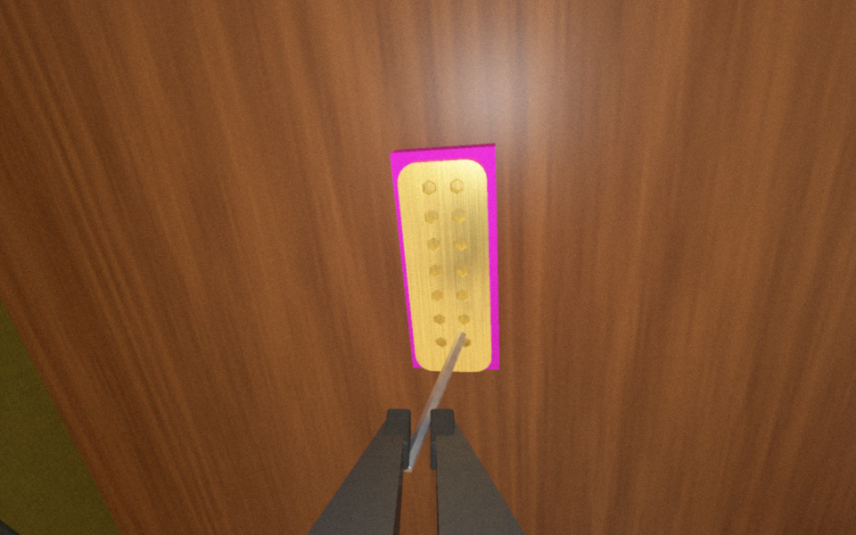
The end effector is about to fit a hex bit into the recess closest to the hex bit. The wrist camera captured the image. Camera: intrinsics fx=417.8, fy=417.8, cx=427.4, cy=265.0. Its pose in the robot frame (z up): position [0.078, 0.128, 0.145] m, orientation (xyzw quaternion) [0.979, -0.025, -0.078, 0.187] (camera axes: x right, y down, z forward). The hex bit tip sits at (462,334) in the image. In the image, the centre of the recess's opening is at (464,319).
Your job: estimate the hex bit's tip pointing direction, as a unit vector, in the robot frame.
[0.22, 0.17, -0.96]
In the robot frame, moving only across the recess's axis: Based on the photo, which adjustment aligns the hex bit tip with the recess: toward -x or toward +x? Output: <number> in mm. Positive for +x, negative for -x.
0
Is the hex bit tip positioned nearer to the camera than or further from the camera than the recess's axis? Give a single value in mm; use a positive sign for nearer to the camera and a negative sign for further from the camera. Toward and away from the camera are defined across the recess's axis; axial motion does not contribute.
0
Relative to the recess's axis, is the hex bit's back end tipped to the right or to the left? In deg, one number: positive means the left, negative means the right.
11
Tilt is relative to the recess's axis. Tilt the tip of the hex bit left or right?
Left
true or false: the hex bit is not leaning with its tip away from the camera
true
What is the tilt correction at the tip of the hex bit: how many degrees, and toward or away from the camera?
12° away from the camera
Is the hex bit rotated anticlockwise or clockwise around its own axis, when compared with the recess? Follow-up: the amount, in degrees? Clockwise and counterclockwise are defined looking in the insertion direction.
Hard to tell from this view: probably between 19° clockwise and 10° anticlockwise. I'd look again from closer, or from another side.
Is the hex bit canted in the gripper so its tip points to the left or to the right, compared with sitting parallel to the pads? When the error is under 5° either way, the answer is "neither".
right
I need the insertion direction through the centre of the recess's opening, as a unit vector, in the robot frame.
[0.00, 0.00, -1.00]
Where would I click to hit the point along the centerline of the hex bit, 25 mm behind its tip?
(441,384)
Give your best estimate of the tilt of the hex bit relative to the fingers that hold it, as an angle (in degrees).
27
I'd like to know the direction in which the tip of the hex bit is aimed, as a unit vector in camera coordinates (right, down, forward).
[0.34, -0.52, 0.79]
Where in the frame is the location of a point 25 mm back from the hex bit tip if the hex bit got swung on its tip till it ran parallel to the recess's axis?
(456,375)
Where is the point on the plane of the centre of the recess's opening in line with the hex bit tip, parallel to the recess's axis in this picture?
(464,319)
